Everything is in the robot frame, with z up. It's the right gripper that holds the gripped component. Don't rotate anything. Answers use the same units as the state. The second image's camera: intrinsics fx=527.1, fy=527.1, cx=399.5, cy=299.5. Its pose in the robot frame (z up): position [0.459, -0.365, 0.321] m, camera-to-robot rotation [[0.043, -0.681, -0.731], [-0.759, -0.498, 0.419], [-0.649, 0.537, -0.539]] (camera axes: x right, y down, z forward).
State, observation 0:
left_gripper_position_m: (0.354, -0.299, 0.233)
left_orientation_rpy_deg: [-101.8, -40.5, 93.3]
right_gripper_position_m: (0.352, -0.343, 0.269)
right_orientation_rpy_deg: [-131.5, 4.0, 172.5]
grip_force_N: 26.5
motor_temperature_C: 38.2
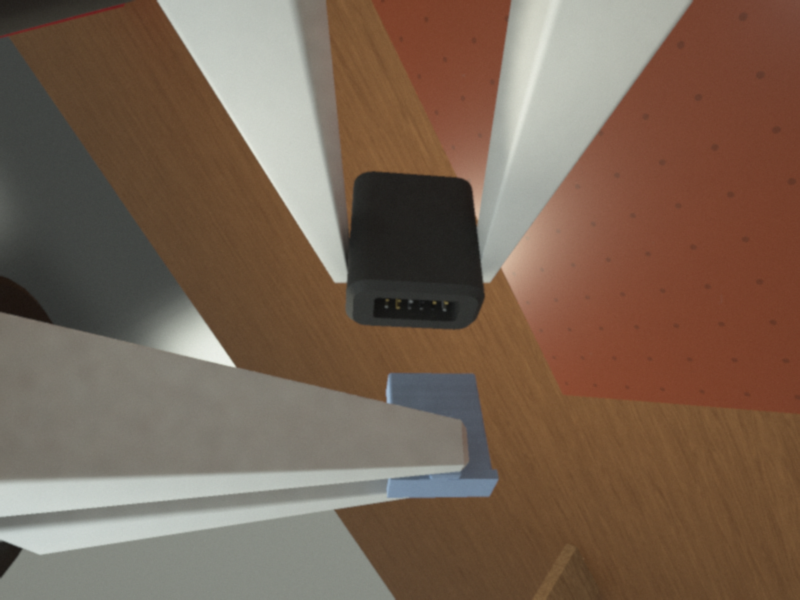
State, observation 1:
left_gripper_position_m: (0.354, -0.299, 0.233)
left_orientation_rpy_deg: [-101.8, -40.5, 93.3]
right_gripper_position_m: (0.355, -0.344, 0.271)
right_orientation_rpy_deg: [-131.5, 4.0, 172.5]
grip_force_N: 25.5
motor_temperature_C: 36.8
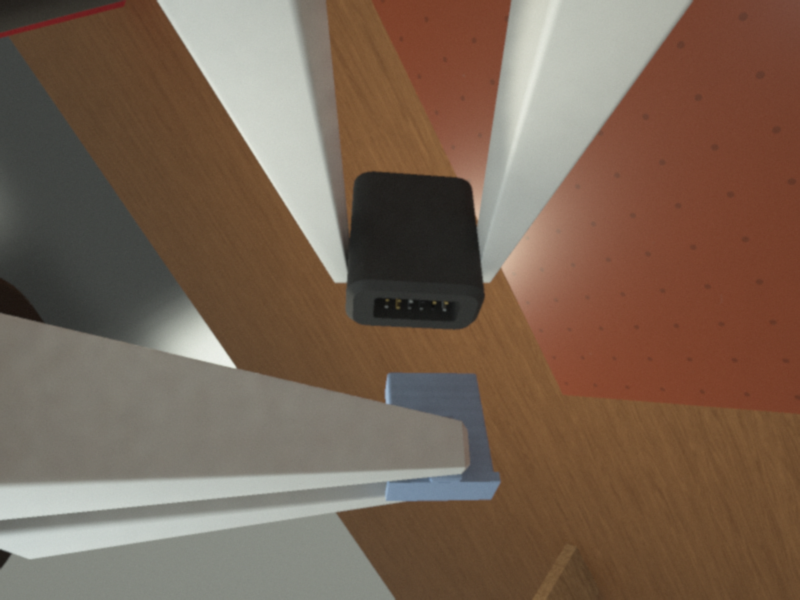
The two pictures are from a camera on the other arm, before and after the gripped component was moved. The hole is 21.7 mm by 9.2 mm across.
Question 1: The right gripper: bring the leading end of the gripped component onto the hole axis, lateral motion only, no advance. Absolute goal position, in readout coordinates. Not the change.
(0.359, -0.342, 0.274)
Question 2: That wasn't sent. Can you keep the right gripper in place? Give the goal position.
(0.355, -0.344, 0.271)
